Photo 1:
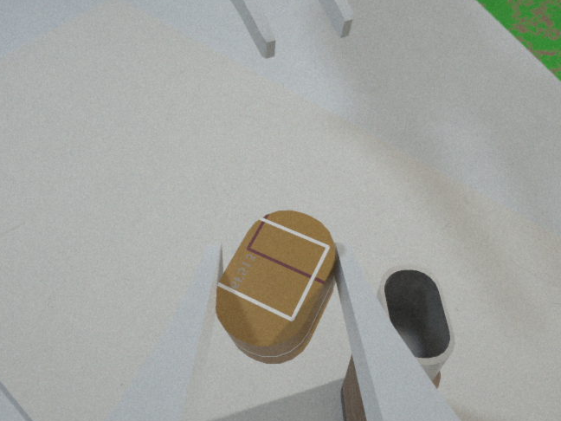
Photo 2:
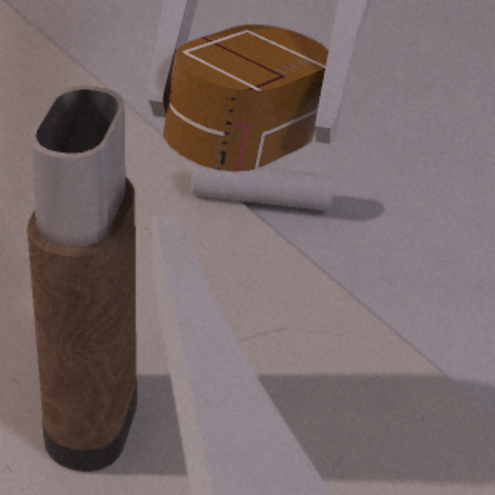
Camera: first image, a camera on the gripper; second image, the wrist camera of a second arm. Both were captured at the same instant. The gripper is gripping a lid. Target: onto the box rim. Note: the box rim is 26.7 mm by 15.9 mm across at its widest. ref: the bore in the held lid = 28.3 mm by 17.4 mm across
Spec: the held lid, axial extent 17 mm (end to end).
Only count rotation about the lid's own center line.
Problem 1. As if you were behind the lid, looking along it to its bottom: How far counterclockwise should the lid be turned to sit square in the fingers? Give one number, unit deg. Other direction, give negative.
28
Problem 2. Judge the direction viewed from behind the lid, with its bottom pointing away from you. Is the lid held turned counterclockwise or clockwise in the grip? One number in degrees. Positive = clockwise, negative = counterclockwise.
28
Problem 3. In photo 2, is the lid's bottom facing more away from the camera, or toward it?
Away
